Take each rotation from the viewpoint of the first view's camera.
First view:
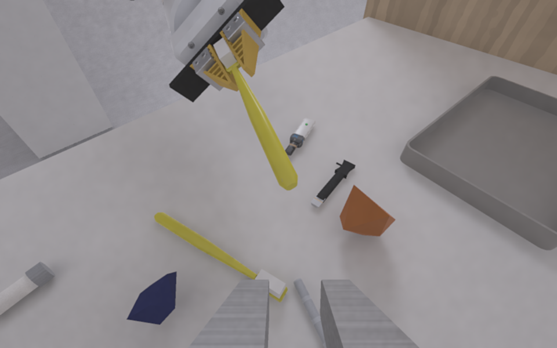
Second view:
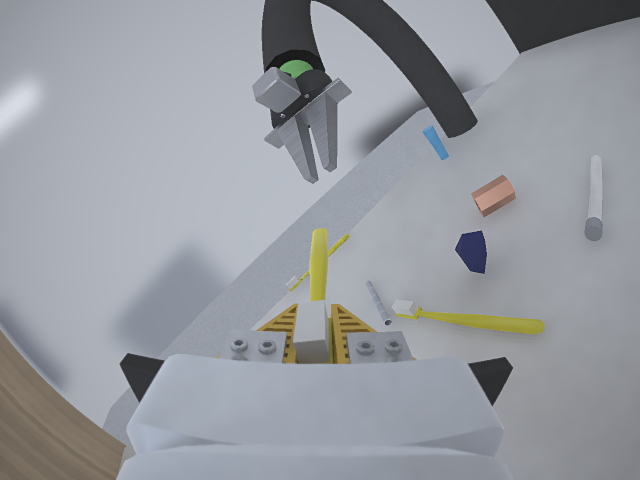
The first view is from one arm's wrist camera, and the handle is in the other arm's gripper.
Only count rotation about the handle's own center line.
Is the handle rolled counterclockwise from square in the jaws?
no
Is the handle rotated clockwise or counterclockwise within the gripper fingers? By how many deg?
clockwise, 9.9°
